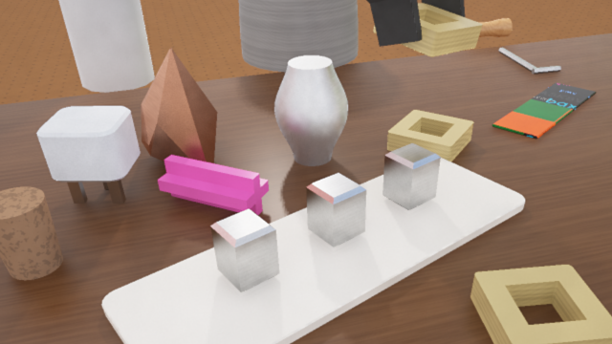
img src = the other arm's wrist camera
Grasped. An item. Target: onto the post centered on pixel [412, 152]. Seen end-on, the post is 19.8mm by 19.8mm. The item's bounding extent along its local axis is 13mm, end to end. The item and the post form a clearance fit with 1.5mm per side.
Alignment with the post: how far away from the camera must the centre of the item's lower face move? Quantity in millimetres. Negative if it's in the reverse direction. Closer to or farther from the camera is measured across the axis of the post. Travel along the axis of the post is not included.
-63.5

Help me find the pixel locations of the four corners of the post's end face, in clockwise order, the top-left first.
[390, 151], [412, 143], [435, 153], [413, 163]

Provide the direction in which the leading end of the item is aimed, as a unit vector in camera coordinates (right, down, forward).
[-0.13, 0.79, 0.60]

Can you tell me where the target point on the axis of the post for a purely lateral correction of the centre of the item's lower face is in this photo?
[419, 78]

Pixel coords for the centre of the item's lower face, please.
[424, 39]

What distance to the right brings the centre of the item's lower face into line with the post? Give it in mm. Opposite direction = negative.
-0.5

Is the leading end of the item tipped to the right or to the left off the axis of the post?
Left

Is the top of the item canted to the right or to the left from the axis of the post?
Right

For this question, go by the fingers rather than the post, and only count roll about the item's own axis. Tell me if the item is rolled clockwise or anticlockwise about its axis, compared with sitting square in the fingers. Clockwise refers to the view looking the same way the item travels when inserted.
Clockwise

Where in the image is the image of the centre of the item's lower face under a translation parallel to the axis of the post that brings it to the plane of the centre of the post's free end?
[418, 105]

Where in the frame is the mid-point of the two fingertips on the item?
[423, 31]

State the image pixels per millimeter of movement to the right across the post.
2.0

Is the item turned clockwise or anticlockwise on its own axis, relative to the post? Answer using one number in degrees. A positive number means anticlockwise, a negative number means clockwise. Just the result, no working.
5

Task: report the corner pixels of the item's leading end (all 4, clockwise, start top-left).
[371, 31], [418, 24], [476, 47], [431, 57]

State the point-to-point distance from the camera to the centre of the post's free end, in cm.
27.8 cm
